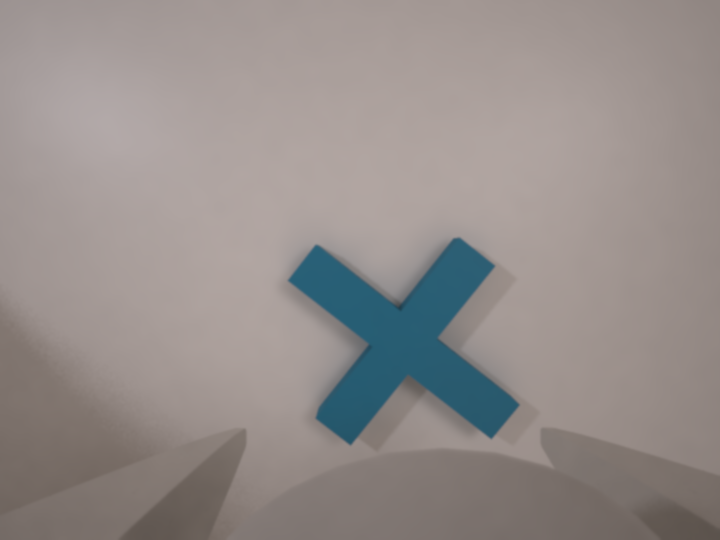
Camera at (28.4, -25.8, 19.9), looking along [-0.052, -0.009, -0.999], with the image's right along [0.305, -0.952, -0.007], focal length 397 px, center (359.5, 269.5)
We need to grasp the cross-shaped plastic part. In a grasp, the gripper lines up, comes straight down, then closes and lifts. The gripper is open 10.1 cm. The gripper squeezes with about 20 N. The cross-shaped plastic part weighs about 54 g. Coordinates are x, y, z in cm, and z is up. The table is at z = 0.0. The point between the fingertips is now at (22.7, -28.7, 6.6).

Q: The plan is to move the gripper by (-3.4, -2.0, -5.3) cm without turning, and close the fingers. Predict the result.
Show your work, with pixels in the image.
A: Open fingertips: (298, 462) and (508, 461)
Their height above the table: 1.3 cm
Way in: clear.
Between the pads: nothing. They close 0.6 cm to the side of it.
Answer: The fingers miss it, and close on air.

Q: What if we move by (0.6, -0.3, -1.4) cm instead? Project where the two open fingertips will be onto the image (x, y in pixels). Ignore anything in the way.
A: (268, 406) and (535, 405)

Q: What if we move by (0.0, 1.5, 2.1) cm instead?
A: (175, 453) and (522, 453)
